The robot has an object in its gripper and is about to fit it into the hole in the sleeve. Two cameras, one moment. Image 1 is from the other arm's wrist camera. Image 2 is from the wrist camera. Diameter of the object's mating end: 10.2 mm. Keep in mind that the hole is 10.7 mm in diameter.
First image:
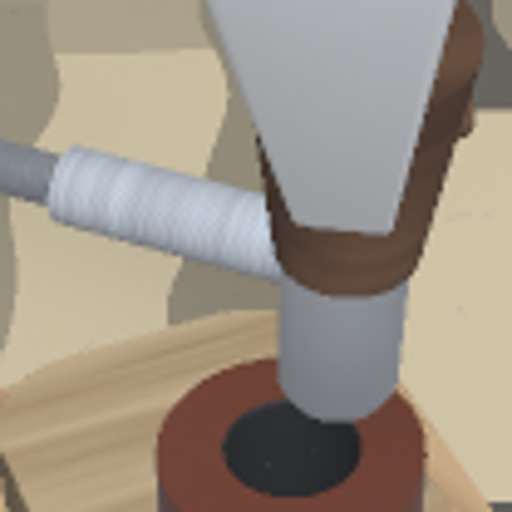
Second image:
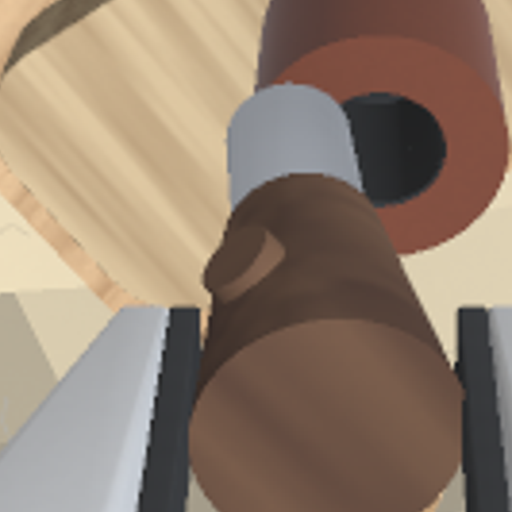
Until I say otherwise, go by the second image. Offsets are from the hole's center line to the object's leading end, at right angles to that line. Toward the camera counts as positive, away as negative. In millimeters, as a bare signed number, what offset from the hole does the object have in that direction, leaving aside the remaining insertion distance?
2

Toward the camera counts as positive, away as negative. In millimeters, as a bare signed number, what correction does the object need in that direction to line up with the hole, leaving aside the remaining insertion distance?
-2

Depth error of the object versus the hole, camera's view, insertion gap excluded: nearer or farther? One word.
nearer

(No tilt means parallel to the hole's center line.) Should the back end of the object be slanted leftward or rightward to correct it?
It should be slanted leftward.

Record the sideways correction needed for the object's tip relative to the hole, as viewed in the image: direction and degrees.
Right, 6°

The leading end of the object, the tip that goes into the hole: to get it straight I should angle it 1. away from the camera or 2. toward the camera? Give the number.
2

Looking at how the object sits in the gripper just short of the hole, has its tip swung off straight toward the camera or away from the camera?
Its tip has swung 3° away from the camera.

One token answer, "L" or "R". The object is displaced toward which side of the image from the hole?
L

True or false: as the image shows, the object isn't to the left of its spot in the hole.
False
